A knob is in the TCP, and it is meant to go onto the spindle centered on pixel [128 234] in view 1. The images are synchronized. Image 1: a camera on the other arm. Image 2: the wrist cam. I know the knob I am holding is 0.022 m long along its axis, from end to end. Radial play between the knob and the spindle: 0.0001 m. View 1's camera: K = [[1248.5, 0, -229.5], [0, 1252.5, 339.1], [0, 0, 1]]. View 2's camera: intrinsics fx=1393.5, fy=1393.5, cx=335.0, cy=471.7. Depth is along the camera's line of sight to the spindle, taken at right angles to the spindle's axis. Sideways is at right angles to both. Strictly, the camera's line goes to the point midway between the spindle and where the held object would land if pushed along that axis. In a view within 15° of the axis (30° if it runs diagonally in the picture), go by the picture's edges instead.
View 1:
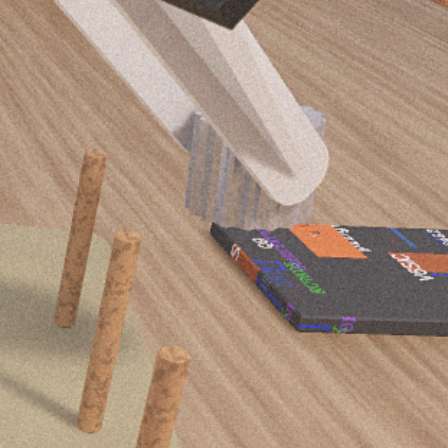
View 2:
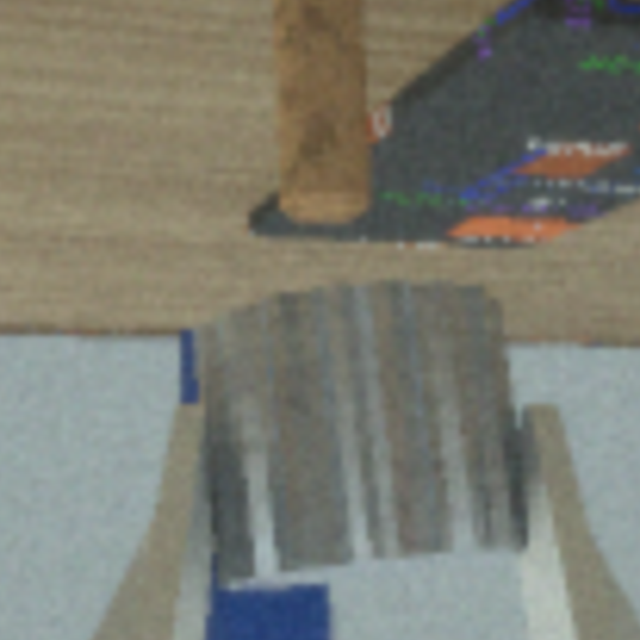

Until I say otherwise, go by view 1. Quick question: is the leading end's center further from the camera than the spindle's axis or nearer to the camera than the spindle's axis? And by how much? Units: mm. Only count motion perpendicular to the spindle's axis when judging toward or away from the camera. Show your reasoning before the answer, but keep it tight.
View 1: leading end at (246, 209), spindle at (128, 234)
View 2: leading end at (347, 322), spindle at (325, 213)
Let g be the gap along the axis, d the offset away from view 1's camera, and s the offset to the right in view 1
s ≈ 23.8 mm
In view 1 it looks 10.3 mm out along the axis: 0.93 g + 0.36 d - 0.02 s = 10.3
In view 2 it looks 1.6 mm across the axis (right is positive): 0.72 d - 0.7 s = 1.6
Solving: g = 1.8 mm, d = 25.4 mm
Answer: 25.4 mm further
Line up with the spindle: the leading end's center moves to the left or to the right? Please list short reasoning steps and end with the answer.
Leading end at (246, 209), spindle at (128, 234)
Gap along the axis ≈ 1.6 mm
Pushed straight on, it lands at (245, 215)
Its miss has a component of 109.2 px to the right
Scale that way ≈ 4.6 px/mm
Offset = 109.2 / 4.6 = 23.7 mm
Answer: Left
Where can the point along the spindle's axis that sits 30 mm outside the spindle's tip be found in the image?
(156, 102)
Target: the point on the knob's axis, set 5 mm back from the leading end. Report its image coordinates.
(249, 188)
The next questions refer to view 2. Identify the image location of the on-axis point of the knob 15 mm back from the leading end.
(365, 486)
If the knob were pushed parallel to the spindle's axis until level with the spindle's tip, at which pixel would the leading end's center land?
(346, 305)
